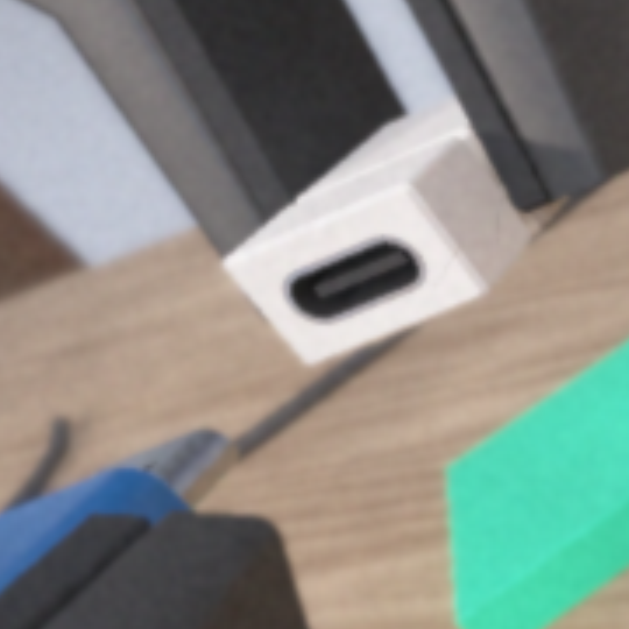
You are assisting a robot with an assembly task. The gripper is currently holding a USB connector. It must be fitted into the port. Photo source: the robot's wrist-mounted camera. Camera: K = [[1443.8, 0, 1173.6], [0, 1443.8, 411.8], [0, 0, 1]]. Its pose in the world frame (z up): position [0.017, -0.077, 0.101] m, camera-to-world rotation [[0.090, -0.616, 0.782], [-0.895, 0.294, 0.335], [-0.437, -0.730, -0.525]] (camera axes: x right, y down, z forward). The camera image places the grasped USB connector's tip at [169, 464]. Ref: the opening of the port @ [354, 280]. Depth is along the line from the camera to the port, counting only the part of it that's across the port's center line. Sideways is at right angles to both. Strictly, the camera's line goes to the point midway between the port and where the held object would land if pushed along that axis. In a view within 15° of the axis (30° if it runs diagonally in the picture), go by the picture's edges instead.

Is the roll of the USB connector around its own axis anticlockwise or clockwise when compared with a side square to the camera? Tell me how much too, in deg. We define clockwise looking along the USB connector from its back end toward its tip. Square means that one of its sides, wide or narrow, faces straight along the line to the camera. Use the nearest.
18 deg clockwise
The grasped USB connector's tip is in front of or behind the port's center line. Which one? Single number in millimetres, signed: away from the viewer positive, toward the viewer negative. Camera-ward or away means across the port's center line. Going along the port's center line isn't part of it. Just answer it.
0.0
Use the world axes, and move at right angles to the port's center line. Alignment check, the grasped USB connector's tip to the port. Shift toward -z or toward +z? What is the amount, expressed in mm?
0.0 mm
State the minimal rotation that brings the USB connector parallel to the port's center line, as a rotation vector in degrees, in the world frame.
[0, 0, 0]
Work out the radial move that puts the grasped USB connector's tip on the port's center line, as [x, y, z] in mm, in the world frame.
[0.0, 0.0, 0.0]
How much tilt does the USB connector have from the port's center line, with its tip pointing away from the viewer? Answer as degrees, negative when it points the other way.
0
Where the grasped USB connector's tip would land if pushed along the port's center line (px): [354, 280]
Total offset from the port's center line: 0.0 mm
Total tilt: 0 deg
